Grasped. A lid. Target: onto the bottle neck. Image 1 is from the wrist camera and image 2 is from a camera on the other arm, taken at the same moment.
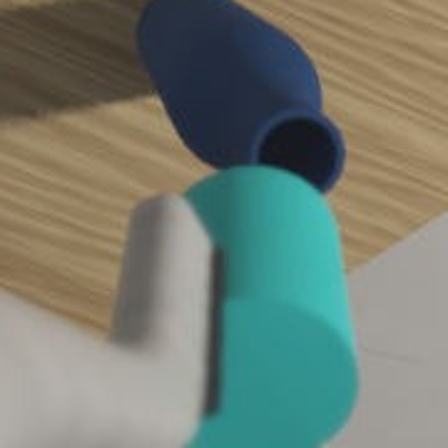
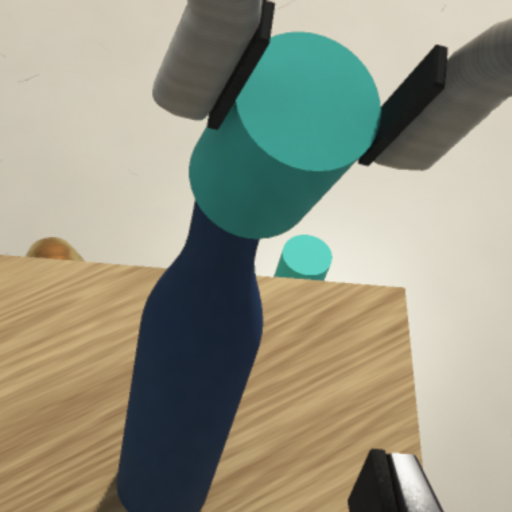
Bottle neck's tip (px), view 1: (297, 157)
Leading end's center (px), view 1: (250, 241)
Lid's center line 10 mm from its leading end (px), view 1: (251, 307)
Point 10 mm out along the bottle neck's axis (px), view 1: (319, 182)
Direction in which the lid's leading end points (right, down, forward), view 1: [0.00, -0.43, 0.90]
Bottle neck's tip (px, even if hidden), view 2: (233, 197)
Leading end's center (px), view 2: (251, 178)
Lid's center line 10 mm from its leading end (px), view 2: (277, 142)
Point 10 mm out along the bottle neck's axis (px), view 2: (245, 148)
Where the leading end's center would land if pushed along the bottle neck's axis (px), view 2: (233, 245)
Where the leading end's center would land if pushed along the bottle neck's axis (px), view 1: (228, 200)

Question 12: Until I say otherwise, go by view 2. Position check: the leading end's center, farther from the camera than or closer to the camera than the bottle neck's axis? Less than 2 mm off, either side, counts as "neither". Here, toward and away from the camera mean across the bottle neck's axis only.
Closer

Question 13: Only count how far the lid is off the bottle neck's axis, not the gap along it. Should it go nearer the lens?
No

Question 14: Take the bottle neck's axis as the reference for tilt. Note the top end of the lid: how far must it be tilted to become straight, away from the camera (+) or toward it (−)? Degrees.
13.8°

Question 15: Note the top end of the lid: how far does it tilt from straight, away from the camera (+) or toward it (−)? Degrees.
-13.8°

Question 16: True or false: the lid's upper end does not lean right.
false

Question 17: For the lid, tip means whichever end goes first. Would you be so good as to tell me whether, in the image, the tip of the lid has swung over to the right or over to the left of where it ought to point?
It has swung 10.8° over to the left.

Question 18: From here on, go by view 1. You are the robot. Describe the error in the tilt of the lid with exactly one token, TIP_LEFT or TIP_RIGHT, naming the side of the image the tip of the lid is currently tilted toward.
TIP_RIGHT
